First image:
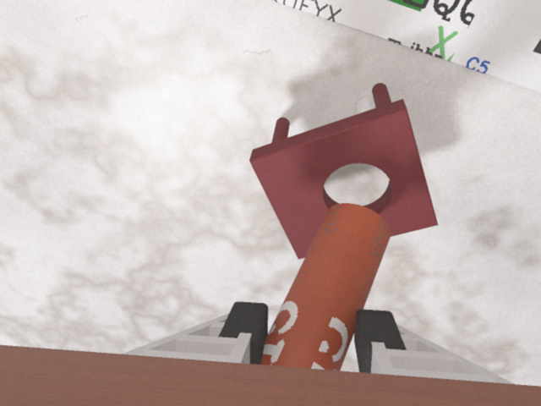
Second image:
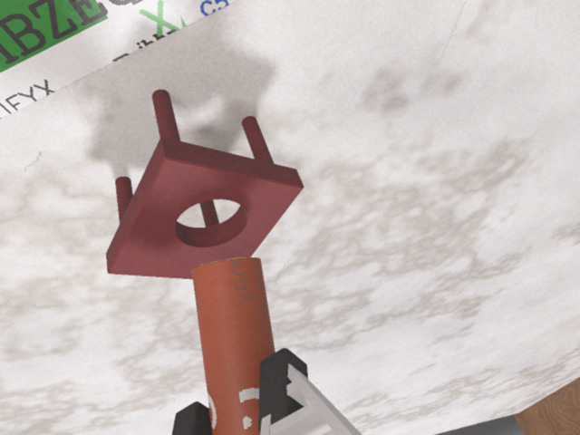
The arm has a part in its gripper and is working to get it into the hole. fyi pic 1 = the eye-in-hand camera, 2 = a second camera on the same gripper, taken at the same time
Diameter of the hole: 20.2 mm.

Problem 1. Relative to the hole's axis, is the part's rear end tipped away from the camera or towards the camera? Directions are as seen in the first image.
Away

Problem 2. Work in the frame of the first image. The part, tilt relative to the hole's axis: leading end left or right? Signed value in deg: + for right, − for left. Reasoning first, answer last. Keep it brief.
Leading end at [358, 224]
30 mm back along its center line: [317, 319]
If it were straight, that would be at [366, 306]
The difference has a component of 51.9 px left
At about 4.37 px/mm, that's 51.9 / 4.37 = 11.9 mm
Its rear end leans asin(11.9 / 30) = 23° that way, so its leading end points right
Final answer: 23

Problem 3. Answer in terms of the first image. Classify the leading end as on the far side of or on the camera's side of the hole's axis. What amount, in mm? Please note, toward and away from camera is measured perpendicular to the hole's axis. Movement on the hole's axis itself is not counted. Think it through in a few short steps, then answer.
The first image: leading end at [358, 224], hole at [357, 193]
The second image: leading end at [226, 263], hole at [211, 224]
Let g be the gap along the axis, d the offset away from the first image's camera, and s the offset to the right in the first image
s ≈ -0.4 mm
In the first image it looks 8.5 mm out along the axis: 0.55 g + 0.84 d = 8.5
In the second image it looks 10.8 mm out along the axis: 0.78 g + 0.45 d - 0.44 s = 10.8
Solving: g = 12.5 mm, d = 1.9 mm
Final answer: Far side, 1.9 mm

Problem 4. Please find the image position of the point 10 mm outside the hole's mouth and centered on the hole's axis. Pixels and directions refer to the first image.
[359, 213]

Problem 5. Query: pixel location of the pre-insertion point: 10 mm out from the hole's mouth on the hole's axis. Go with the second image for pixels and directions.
[219, 253]

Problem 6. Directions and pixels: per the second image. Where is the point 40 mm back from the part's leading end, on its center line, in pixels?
[249, 422]

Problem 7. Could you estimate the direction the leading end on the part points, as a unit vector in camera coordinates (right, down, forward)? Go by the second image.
[-0.17, -0.97, 0.19]

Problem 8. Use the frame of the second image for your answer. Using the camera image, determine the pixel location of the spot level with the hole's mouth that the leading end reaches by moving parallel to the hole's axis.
[217, 227]

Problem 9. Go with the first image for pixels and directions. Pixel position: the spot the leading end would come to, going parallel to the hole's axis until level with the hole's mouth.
[356, 199]
